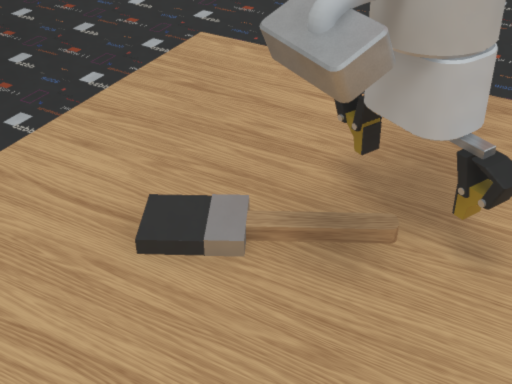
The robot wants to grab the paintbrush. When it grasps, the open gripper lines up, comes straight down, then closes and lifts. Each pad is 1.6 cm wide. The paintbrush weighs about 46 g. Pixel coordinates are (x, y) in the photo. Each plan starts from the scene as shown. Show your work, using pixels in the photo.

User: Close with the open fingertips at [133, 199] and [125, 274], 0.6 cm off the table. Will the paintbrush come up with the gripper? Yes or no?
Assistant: Way in: clear.
The fingers overlap it by 0.6 cm from their tips.
They meet a corner or a slope.
That's too steep for friction to hold.
Answer: No

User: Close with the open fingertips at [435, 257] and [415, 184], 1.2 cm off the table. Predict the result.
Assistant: Way in: clear.
Between the pads: nothing. They close 1.0 cm to the side of it.
Answer: The fingers miss it, and close on air.

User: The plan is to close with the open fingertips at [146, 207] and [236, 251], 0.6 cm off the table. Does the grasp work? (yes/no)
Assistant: Way in: a finger hits the paintbrush at [242, 241].
Answer: no

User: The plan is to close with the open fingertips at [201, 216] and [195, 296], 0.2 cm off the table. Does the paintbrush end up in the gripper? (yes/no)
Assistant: Way in: a finger hits the paintbrush at [211, 203].
Answer: no
